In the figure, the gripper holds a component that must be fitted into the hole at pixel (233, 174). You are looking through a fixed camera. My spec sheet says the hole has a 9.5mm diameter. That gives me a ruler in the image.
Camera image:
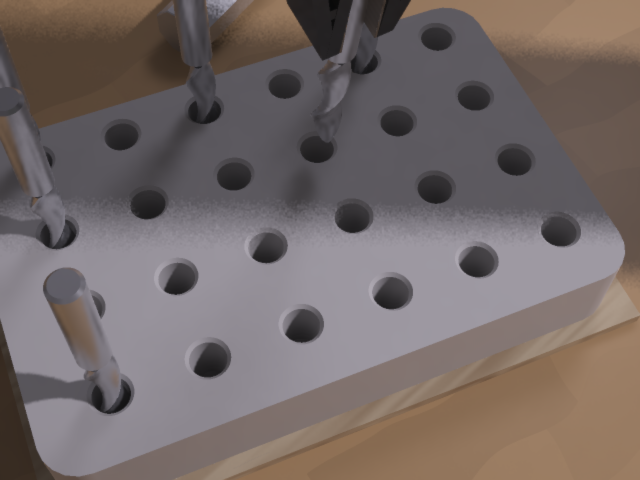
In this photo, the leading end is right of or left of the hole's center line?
right
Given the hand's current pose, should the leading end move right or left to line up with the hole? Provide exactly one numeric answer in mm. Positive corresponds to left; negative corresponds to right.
24.9
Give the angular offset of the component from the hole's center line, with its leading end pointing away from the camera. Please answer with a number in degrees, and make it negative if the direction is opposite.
11
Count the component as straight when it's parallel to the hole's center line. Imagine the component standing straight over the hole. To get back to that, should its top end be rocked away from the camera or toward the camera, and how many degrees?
Away from the camera, 11 degrees.
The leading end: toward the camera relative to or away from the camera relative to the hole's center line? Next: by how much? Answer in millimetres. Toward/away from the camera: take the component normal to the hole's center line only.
5.7 mm away
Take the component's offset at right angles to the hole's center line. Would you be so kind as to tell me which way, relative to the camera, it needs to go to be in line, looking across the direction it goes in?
Toward the camera
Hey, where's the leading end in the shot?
(323, 129)
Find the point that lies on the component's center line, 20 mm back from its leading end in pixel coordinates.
(330, 92)
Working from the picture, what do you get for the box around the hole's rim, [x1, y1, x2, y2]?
[216, 160, 251, 188]
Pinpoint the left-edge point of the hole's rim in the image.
(216, 175)
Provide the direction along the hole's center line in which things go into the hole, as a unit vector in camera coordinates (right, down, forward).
[-0.01, 0.52, 0.85]
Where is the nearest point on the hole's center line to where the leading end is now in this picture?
(231, 149)
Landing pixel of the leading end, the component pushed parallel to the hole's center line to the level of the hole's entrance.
(322, 154)
